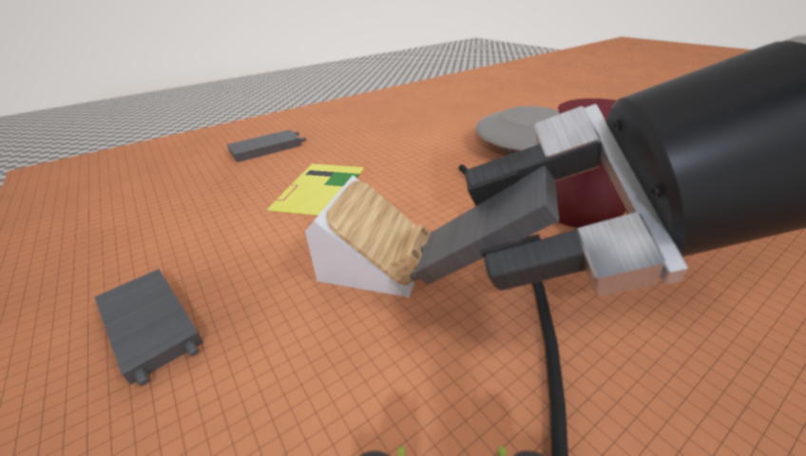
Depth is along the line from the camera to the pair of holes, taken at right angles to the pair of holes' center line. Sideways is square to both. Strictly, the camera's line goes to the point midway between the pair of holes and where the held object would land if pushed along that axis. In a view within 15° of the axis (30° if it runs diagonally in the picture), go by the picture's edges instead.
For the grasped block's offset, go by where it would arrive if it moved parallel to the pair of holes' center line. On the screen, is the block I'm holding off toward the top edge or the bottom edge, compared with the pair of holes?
bottom
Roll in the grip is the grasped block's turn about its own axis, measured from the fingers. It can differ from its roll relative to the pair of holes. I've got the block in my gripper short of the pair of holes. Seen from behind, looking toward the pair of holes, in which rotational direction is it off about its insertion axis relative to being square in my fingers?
Clockwise
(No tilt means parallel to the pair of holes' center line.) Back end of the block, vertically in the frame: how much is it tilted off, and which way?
7°, down
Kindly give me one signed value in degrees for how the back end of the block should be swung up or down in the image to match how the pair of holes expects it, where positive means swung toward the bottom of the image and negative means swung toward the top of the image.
-7°
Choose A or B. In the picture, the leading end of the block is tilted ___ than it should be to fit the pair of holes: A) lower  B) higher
B
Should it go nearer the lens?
No
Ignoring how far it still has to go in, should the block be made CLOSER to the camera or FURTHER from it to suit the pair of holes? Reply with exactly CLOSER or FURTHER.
FURTHER
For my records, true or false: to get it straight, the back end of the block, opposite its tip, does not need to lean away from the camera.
True
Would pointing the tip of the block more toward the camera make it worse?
Yes
